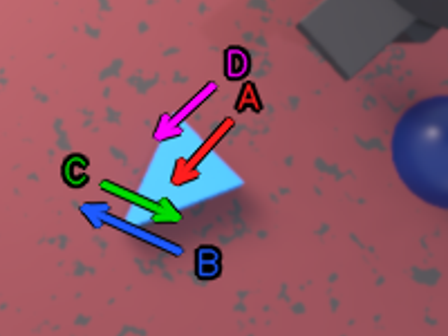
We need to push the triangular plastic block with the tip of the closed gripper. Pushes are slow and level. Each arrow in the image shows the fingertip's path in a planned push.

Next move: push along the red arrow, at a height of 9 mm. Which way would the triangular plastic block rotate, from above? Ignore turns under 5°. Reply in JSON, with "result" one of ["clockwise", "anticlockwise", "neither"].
{"result": "neither"}
